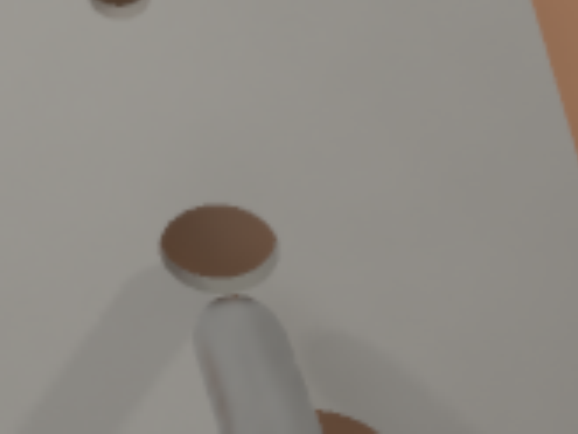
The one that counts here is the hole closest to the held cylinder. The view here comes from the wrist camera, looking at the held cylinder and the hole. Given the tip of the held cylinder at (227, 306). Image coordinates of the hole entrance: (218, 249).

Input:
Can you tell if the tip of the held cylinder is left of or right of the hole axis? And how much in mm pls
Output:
0 mm

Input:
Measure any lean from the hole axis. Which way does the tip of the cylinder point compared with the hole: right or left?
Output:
Left

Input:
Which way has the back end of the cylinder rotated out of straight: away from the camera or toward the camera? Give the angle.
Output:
Away from the camera, 7°

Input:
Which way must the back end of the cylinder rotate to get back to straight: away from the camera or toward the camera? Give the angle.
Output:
Toward the camera, 7°

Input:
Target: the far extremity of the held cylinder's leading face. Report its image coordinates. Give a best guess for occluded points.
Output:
(229, 319)

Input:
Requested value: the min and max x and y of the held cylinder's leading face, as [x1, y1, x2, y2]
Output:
[207, 292, 248, 320]

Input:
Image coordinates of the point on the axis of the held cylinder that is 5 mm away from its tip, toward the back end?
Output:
(246, 361)

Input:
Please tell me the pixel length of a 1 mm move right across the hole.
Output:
12.3

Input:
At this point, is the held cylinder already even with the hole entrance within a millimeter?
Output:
no

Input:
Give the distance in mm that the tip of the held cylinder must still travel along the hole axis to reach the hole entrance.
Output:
6 mm

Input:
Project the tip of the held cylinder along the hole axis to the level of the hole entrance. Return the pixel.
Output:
(218, 249)

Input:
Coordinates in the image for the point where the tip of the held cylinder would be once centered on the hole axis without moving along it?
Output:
(227, 306)
